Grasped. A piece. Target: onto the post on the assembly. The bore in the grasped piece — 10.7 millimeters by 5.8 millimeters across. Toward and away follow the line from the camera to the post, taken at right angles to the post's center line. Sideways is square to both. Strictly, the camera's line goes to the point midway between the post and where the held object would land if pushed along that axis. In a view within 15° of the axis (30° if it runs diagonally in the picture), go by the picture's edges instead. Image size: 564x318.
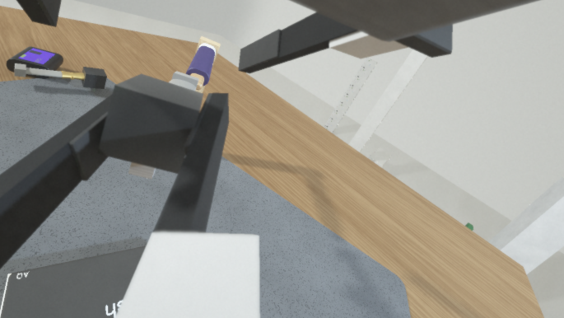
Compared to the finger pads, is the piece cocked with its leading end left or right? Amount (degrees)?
left, 9.0°

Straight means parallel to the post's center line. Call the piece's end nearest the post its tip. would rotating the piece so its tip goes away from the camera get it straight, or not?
no

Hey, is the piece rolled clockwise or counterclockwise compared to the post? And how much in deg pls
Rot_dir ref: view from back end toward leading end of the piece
counterclockwise, 2.2°

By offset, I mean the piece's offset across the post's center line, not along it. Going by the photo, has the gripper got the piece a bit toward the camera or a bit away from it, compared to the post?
A bit toward the camera, 4.6 mm.

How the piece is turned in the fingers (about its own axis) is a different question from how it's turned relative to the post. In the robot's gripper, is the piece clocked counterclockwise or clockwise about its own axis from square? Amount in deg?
clockwise, 19.2°
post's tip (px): (194, 85)
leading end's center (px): (185, 82)
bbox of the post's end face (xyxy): [188, 82, 200, 88]
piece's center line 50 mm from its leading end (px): (173, 99)
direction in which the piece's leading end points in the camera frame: [-0.14, -0.24, 0.96]
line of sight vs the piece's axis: 10.5°
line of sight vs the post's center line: 21.7°
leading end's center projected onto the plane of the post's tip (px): (188, 76)
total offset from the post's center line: 7.6 mm
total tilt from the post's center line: 11.6°
